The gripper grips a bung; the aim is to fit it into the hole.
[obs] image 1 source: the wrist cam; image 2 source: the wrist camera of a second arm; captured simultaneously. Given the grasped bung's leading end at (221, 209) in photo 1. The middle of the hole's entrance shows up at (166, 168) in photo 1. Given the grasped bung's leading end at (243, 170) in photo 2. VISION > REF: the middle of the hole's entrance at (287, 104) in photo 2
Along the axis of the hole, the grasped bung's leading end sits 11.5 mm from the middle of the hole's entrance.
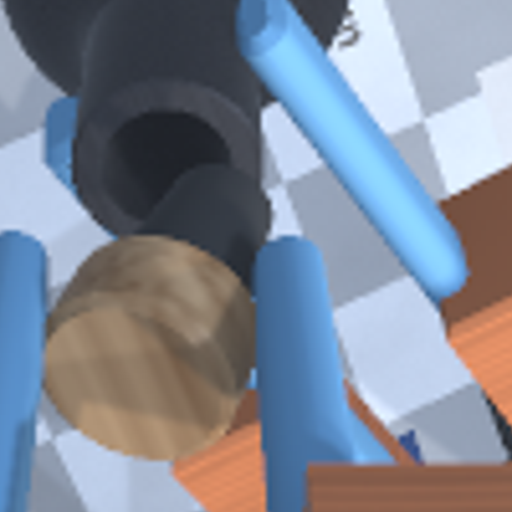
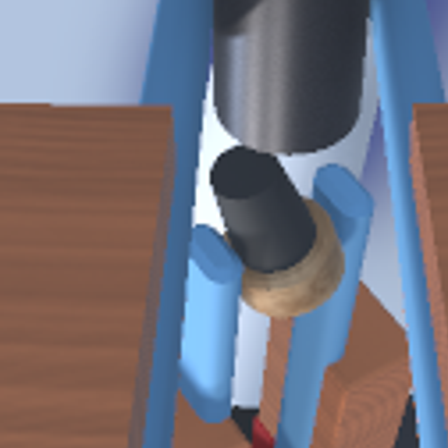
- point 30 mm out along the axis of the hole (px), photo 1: (159, 344)
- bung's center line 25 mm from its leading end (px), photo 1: (134, 379)
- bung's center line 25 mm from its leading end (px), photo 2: (290, 269)
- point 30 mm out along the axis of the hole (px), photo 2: (281, 253)
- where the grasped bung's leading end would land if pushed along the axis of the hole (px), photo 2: (244, 109)
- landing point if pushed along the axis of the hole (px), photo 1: (220, 149)
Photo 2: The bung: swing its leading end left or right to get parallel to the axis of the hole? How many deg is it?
right, 16 degrees
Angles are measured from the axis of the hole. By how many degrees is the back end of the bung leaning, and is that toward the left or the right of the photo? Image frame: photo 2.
16°, toward the right.
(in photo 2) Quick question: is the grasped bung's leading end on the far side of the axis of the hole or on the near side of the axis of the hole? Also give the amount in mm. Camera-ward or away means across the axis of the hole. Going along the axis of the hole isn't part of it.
near side, 1.0 mm
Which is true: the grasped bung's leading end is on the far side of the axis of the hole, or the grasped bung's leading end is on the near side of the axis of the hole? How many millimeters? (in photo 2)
near side, 1.0 mm
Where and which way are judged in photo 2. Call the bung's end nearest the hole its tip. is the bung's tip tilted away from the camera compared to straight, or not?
no
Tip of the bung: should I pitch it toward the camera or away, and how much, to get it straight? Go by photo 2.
Away, 5°
